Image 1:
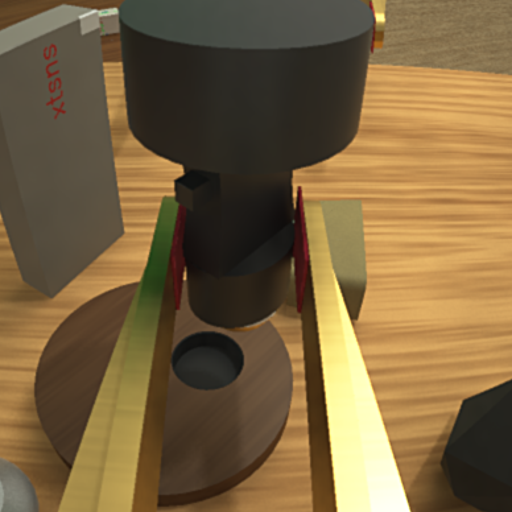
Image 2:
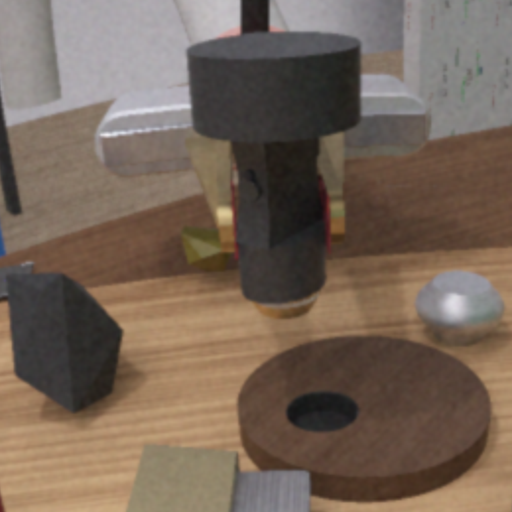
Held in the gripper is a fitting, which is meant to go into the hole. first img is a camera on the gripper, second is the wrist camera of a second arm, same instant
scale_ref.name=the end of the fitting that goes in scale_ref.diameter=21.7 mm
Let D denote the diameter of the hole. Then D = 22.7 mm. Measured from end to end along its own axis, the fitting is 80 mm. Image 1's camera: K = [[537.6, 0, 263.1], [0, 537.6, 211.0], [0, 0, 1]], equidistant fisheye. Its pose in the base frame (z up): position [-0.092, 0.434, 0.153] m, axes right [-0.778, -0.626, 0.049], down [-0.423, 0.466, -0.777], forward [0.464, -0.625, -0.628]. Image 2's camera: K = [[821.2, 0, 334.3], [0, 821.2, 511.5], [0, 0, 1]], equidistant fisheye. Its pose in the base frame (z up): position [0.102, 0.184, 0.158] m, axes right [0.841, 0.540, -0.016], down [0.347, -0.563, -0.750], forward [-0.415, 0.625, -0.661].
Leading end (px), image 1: (239, 308)
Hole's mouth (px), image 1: (207, 359)
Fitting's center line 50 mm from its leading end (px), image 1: (242, 145)
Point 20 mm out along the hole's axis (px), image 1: (205, 320)
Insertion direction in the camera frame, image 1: [-0.05, 0.78, 0.63]
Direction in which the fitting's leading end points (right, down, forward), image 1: [-0.04, 0.78, 0.62]
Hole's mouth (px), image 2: (322, 410)
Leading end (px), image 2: (285, 306)
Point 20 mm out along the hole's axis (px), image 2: (320, 356)
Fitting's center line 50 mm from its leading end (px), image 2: (277, 148)
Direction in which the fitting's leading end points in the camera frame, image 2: [0.01, 0.75, 0.67]
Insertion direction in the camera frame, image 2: [0.02, 0.75, 0.66]
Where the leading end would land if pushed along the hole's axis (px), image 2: (290, 400)
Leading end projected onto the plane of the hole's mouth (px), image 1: (237, 379)
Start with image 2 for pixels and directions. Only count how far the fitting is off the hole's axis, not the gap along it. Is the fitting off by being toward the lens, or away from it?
Away from the lens, 6.6 mm.
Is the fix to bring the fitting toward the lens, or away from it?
Toward the lens, 6.6 mm.
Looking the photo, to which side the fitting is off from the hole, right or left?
Left
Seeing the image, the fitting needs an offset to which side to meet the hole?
The right
